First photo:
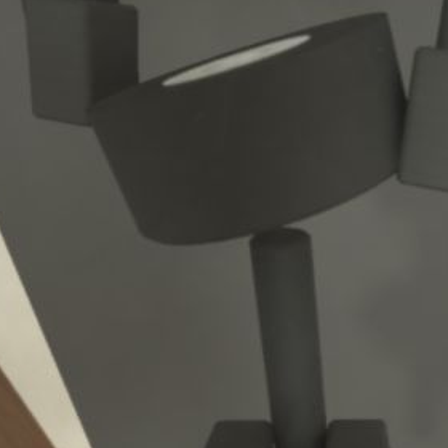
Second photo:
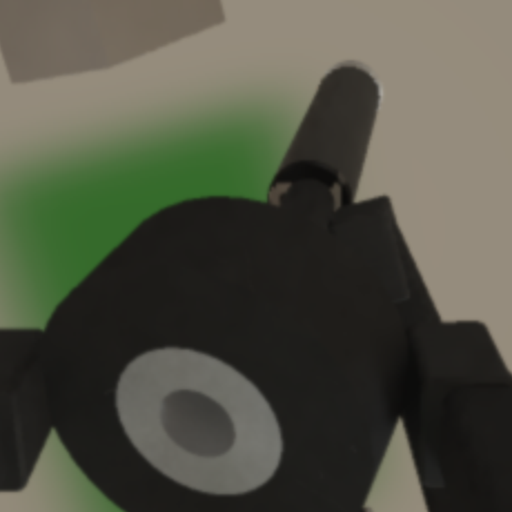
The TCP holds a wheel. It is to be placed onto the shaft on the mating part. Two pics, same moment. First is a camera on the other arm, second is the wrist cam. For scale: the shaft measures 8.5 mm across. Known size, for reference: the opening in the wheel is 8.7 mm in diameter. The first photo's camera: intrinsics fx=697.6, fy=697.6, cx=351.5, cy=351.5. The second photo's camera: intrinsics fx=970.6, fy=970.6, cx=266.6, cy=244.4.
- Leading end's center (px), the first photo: (278, 185)
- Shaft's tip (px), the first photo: (279, 235)
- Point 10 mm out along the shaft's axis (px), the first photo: (271, 160)
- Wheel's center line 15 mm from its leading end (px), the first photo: (239, 68)
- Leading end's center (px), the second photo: (253, 339)
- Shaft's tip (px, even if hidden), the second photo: (264, 323)
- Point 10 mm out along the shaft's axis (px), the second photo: (248, 364)
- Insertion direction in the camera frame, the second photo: [0.17, -0.39, 0.90]
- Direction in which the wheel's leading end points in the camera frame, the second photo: [0.36, -0.47, 0.81]
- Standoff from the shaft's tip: 0.64 cm
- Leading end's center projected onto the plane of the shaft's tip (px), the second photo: (263, 314)
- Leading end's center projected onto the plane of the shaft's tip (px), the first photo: (283, 232)
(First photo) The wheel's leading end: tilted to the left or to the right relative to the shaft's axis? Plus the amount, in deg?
Right, 13°
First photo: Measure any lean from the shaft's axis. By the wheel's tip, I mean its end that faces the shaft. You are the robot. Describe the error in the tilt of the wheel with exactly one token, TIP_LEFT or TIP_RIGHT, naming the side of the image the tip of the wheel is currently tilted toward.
TIP_RIGHT
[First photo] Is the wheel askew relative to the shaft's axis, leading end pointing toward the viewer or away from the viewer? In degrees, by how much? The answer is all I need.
Away, 1°
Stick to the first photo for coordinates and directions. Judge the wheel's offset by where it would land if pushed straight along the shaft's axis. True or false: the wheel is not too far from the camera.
False
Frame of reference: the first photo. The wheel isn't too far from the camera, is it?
Yes, it is.
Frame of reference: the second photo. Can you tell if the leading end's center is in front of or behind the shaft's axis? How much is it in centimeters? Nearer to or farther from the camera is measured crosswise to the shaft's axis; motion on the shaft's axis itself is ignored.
In front, 0.13 cm
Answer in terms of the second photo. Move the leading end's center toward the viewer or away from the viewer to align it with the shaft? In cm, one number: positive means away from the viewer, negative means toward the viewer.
0.13
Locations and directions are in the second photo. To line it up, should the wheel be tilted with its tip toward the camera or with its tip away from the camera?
Tilt it 9° with its tip away from the camera.
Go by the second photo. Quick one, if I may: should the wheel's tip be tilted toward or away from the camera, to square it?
Away
